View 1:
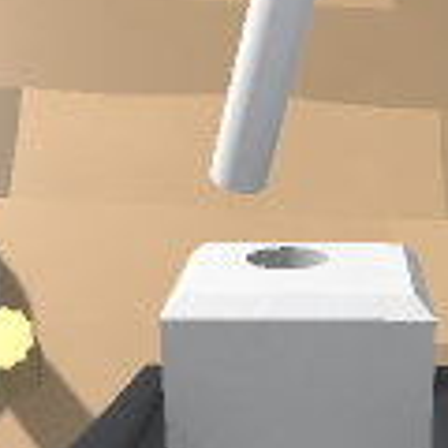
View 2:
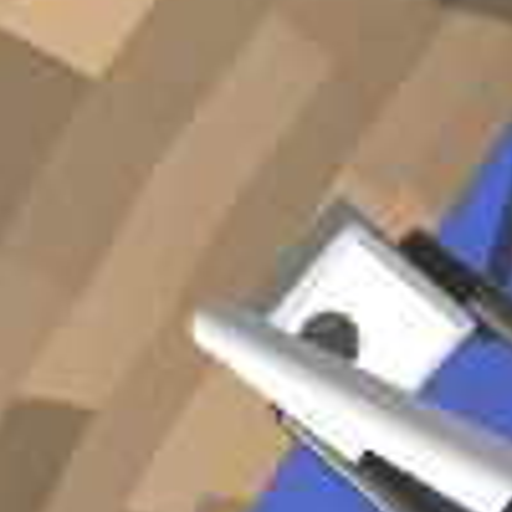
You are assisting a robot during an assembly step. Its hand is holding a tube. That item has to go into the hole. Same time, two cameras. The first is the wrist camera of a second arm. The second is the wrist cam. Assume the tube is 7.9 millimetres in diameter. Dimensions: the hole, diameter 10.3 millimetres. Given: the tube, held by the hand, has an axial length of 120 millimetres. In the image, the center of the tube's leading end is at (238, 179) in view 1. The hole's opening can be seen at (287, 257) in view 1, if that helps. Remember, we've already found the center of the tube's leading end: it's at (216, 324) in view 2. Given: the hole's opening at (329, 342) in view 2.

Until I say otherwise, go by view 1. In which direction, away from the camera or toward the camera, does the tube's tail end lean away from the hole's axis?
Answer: toward
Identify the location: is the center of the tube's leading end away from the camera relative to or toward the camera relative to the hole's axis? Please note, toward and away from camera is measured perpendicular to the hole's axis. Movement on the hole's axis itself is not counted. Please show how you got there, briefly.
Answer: View 1: tip at (238, 179), hole at (287, 257)
View 2: tip at (216, 324), hole at (329, 342)
Let g be the gap along the axis, d the offset away from view 1's camera, and s the offset to the right in view 1
s ≈ -6.2 mm
In view 1 it looks 10.9 mm out along the axis: 0.96 g + 0.27 d + 0.01 s = 10.9
In view 2 it looks -7.8 mm out along the axis: 0.27 g - 0.77 d - 0.58 s = -7.8
Solving: g = 6.6 mm, d = 17.1 mm
Answer: away
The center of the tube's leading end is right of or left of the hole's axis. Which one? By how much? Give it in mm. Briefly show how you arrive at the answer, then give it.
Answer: Tip at (238, 179), hole at (287, 257)
Gap along the axis ≈ 6.6 mm
Pushed straight in, it lands at (239, 225)
Its miss has a component of 47.3 px left
Scale that way ≈ 7.58 px/mm
Offset = 47.3 / 7.58 = 6.2 mm
Answer: left, 6.2 mm
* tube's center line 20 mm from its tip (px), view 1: (271, 46)
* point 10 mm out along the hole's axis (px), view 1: (286, 178)
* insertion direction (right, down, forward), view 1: [-0.01, 0.95, 0.31]
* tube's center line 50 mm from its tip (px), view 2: (370, 410)
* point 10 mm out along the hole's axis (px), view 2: (334, 360)
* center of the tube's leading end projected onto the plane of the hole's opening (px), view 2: (216, 314)
